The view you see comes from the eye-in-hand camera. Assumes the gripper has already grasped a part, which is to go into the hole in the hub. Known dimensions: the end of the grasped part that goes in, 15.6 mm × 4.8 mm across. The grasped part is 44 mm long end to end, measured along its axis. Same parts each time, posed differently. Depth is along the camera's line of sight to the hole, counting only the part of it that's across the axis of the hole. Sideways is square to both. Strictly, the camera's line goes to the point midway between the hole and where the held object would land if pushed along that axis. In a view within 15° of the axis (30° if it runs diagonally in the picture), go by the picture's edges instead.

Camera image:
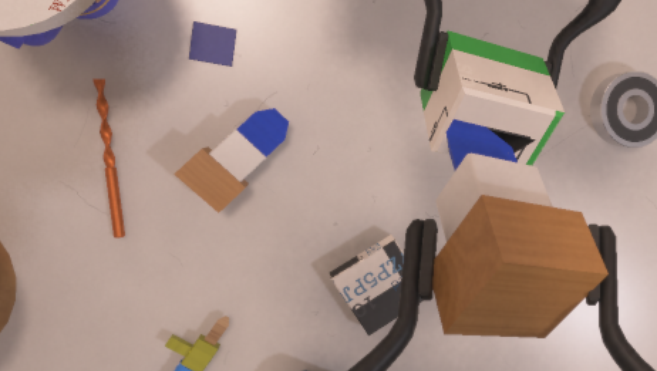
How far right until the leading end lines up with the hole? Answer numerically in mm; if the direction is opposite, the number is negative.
5.5
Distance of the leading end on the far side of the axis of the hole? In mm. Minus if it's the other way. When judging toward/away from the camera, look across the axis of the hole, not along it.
-16.5
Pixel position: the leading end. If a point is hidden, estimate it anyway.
(467, 126)
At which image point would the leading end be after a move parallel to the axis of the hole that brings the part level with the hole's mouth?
(459, 95)
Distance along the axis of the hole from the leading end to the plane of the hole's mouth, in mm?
10.8 mm

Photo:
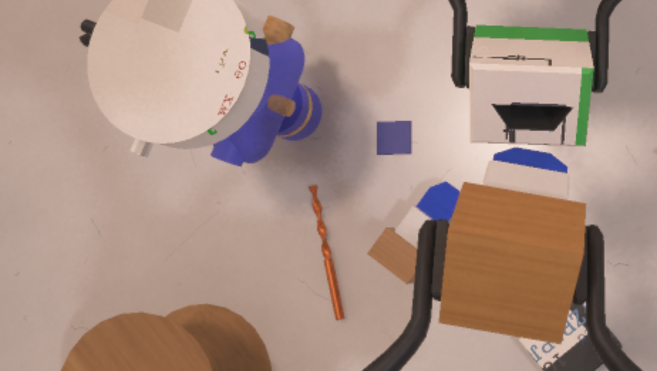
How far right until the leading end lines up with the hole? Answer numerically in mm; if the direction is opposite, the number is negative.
0.0
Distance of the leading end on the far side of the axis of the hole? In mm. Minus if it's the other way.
5.2
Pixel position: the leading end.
(532, 154)
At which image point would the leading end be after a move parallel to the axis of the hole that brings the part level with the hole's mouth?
(532, 138)
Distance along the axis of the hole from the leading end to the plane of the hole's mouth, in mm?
7.0 mm

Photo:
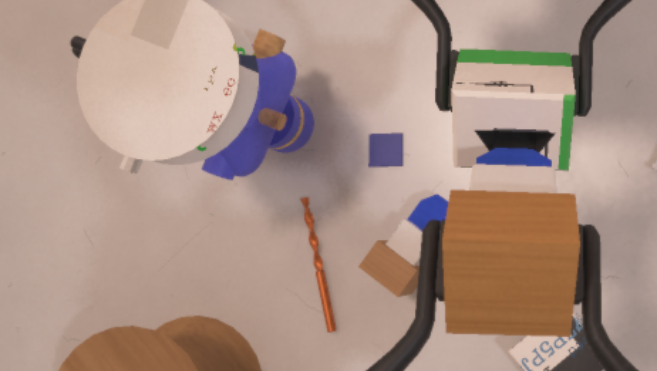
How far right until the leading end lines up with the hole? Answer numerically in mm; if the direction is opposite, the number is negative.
0.0
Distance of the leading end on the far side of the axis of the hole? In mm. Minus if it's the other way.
0.0
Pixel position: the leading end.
(514, 153)
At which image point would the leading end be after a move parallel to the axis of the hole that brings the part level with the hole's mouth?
(514, 143)
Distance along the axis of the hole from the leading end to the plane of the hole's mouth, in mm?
4.1 mm

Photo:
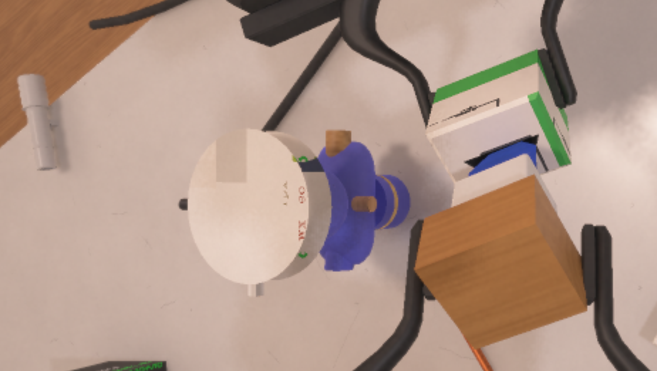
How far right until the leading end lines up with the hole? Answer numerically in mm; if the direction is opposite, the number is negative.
-0.2
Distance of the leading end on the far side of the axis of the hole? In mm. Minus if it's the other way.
-2.3
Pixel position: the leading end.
(507, 152)
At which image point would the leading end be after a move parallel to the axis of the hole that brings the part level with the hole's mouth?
(507, 150)
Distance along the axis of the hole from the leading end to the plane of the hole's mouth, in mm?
0.8 mm

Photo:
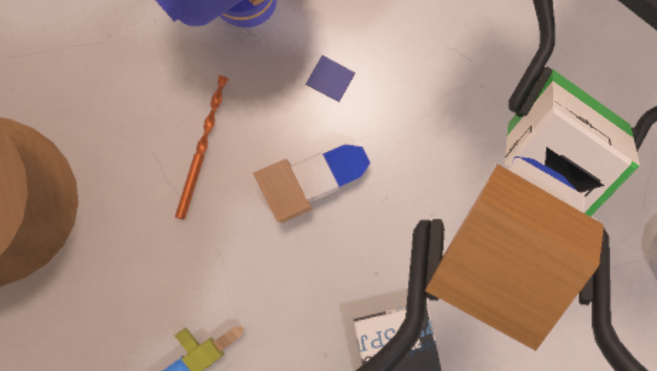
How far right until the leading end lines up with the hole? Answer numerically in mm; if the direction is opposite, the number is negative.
5.2
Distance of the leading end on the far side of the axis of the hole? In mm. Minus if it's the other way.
-9.1
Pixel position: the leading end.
(545, 171)
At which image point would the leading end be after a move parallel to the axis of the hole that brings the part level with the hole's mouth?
(545, 142)
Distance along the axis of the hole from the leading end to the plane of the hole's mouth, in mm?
13.1 mm

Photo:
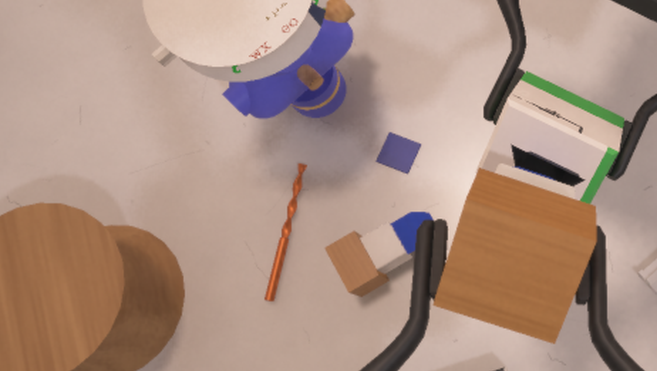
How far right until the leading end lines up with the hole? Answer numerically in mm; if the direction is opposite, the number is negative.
1.6
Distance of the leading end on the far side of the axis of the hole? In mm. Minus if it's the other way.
1.3
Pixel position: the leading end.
(533, 177)
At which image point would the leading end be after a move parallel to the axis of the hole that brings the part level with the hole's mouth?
(533, 175)
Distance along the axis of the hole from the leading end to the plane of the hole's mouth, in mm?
0.7 mm

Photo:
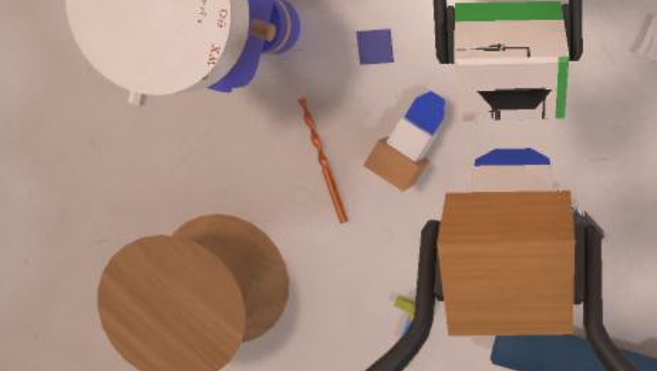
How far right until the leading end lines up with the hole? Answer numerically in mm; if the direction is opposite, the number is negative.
1.1
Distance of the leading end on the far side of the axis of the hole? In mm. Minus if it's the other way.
-4.0
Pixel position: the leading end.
(513, 153)
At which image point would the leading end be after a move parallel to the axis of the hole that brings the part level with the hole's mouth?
(509, 87)
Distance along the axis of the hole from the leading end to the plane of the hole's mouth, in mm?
21.7 mm

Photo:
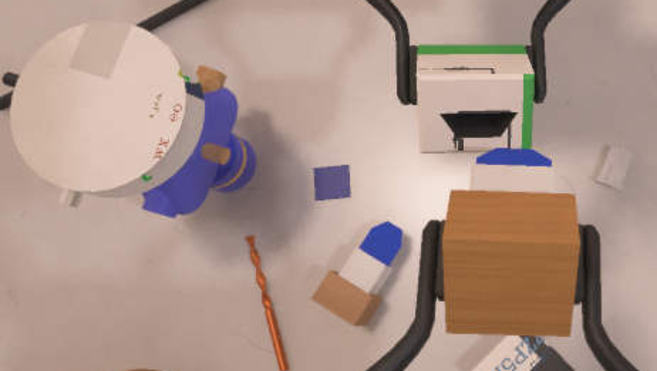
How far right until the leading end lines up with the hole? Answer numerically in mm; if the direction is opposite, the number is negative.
-6.6
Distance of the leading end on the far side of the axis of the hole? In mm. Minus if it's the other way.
2.2
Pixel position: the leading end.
(514, 153)
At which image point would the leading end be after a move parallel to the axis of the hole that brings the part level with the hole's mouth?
(508, 128)
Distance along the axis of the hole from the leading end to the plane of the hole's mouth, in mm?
13.2 mm
